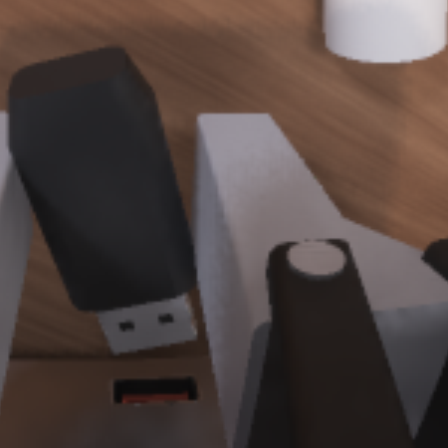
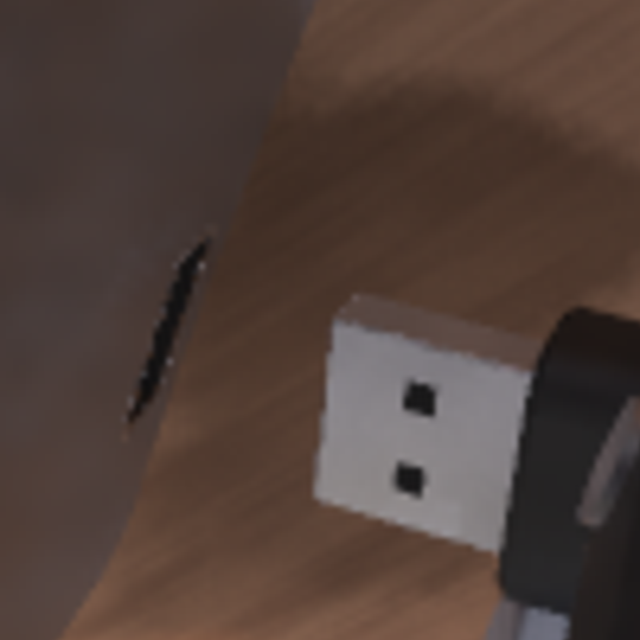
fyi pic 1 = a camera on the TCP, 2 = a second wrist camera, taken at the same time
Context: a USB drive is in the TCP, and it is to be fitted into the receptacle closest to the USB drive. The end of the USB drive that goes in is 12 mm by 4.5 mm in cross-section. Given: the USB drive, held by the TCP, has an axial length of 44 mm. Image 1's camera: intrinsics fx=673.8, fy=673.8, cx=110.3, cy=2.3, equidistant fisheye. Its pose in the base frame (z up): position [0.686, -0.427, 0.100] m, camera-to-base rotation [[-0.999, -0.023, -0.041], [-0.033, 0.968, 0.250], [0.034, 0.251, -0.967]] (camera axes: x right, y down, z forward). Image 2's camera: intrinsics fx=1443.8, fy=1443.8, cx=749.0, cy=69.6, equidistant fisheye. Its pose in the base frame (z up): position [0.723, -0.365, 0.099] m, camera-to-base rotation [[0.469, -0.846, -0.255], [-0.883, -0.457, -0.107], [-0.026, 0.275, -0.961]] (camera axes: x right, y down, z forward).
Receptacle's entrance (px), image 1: (155, 390)
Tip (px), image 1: (154, 336)
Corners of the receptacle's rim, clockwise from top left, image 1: (112, 380), (194, 376), (199, 399), (113, 403)
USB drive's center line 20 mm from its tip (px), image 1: (120, 235)
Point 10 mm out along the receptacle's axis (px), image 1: (158, 343)
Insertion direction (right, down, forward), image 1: [-0.01, 0.97, 0.25]
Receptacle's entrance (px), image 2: (166, 331)
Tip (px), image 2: (335, 396)
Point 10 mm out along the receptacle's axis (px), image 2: (320, 409)
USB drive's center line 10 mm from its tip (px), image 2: (498, 442)
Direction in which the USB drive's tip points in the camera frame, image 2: [-0.97, -0.22, 0.06]
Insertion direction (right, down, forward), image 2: [-0.90, -0.43, -0.10]
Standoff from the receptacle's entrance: 1.0 cm
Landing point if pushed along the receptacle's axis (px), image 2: (176, 316)
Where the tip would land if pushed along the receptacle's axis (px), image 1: (151, 384)
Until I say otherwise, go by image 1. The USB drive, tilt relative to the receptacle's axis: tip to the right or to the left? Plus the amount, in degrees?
14 deg right
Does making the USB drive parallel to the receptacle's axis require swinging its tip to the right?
No
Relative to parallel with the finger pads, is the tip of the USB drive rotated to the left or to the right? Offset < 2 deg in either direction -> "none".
Right
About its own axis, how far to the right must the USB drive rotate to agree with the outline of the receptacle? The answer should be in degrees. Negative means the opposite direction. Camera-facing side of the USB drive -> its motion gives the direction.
2
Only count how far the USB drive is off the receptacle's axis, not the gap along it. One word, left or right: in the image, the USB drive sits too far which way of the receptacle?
left
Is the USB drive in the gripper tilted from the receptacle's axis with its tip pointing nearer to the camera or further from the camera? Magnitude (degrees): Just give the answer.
8 deg further
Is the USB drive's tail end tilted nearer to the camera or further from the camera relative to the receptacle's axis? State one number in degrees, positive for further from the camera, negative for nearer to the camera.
-8
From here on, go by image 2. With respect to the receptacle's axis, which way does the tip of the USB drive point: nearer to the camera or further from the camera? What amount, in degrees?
13 deg further
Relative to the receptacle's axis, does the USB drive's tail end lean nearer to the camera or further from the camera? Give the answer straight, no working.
Nearer
